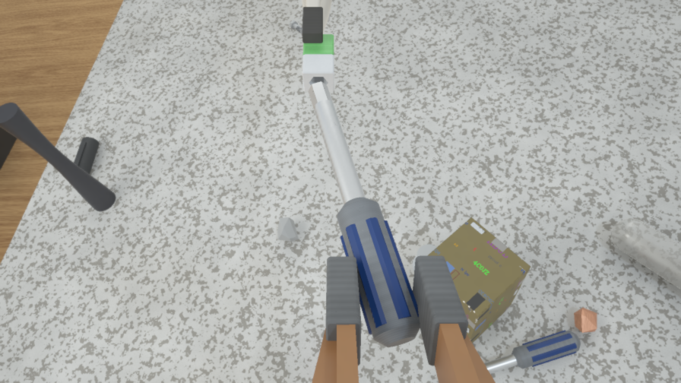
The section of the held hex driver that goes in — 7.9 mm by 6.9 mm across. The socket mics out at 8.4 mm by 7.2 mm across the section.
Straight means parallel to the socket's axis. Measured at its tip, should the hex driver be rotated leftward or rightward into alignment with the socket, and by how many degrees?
Rightward, 14.7°

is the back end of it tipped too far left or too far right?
right

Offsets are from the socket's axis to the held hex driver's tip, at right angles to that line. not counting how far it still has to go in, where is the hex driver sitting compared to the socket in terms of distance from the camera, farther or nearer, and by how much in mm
nearer, 9.6 mm
